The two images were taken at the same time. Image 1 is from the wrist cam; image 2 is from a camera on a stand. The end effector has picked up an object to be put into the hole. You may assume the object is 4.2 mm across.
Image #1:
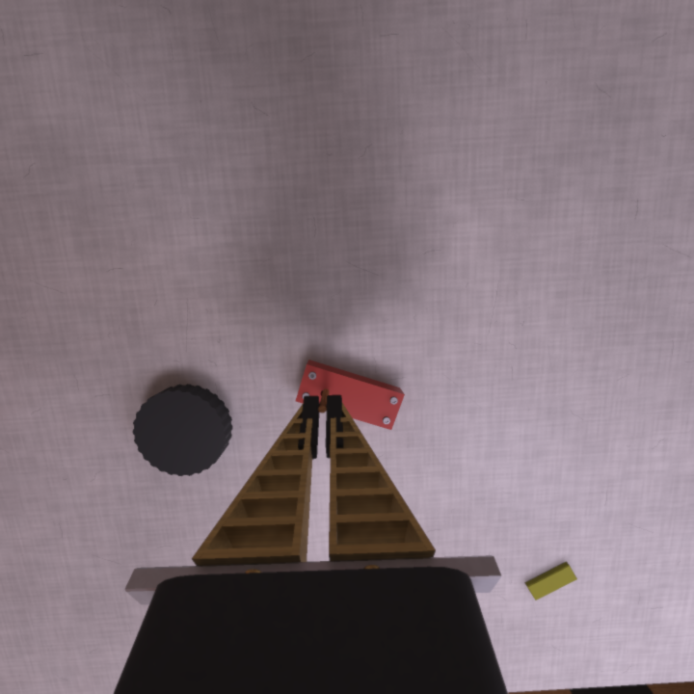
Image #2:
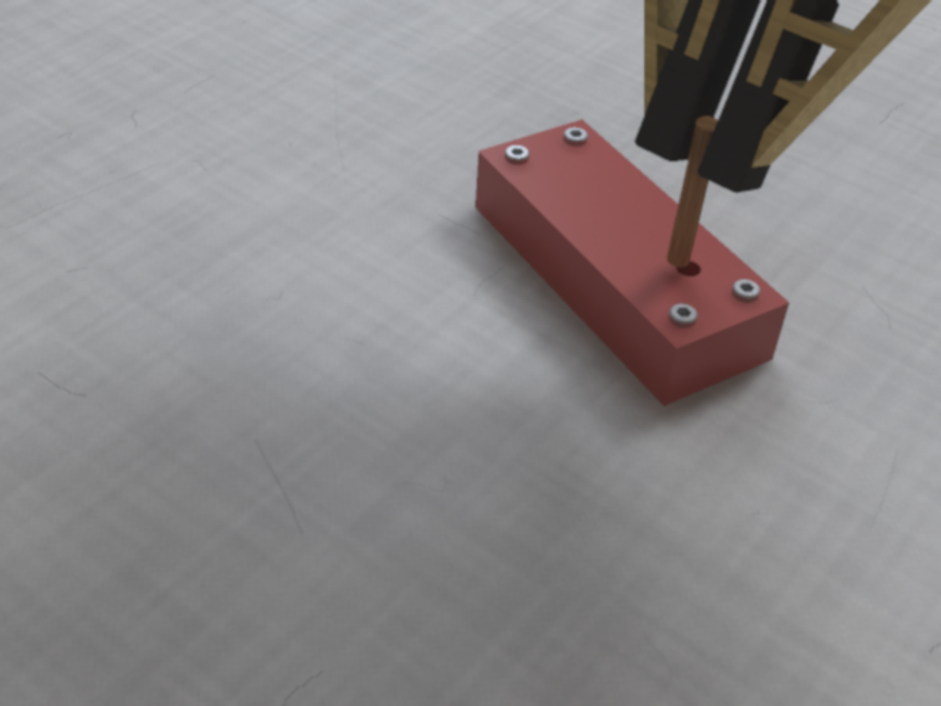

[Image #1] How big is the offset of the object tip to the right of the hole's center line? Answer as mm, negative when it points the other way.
1.1
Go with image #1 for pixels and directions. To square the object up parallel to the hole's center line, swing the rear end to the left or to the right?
Right
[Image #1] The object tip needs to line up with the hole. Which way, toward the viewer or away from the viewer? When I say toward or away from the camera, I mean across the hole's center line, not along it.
Away
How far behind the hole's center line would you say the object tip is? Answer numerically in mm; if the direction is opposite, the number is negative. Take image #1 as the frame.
-2.1
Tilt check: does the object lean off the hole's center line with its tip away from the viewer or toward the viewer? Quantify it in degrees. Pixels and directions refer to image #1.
Away, 1 deg
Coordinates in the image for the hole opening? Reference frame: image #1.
[323, 393]
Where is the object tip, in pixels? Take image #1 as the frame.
[326, 392]
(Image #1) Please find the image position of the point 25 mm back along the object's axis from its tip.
[322, 406]
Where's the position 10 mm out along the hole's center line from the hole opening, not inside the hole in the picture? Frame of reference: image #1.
[323, 399]
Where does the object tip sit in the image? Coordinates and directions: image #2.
[678, 259]
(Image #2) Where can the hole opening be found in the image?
[688, 268]
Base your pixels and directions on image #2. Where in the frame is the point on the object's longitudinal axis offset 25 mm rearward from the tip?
[704, 144]
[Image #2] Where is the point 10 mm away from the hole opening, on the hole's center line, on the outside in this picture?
[697, 224]
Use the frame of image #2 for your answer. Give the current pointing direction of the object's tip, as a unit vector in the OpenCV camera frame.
[-0.06, 0.71, 0.71]
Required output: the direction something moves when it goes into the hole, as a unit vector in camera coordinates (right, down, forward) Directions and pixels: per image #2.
[-0.05, 0.73, 0.69]
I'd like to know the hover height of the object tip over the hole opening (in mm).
2.4 mm
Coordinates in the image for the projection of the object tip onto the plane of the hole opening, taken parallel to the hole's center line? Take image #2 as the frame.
[675, 269]
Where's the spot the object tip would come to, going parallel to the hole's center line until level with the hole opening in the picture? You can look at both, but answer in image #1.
[326, 390]
